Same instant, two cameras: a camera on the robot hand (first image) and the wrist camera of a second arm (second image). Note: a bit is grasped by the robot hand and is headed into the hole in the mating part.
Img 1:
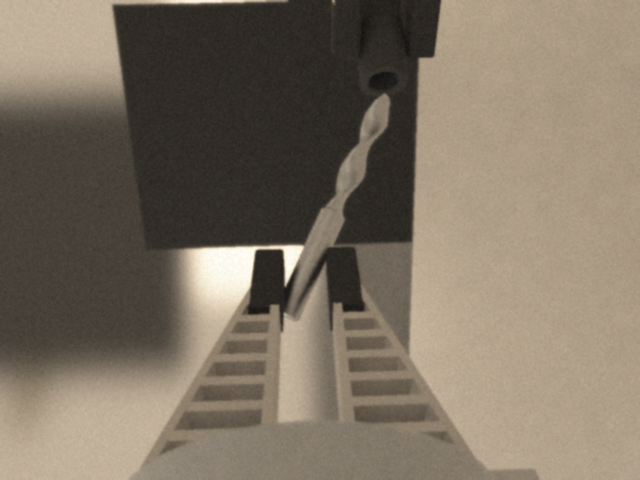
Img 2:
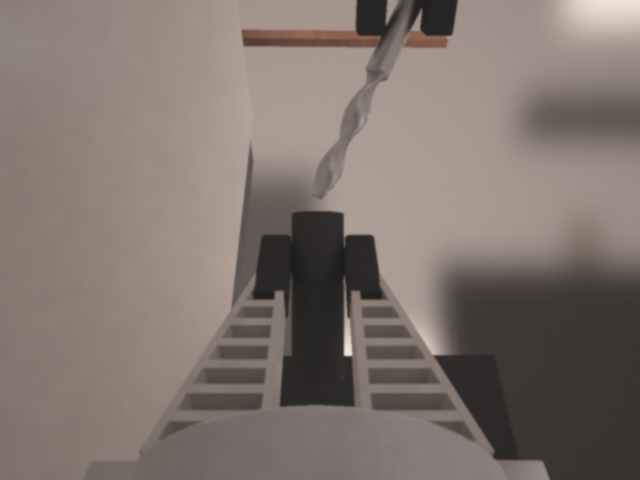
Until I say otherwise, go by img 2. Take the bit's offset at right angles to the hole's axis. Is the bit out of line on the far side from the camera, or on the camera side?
On the far side from the camera, 2.3 mm.
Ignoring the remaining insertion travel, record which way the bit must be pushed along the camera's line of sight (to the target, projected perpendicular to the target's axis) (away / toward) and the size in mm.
Toward, 2.3 mm
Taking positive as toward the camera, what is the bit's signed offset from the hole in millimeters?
-2.3 mm
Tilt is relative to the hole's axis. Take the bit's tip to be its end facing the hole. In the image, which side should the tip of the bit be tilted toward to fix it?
Right
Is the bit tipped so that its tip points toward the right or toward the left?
Its tip points toward the left.
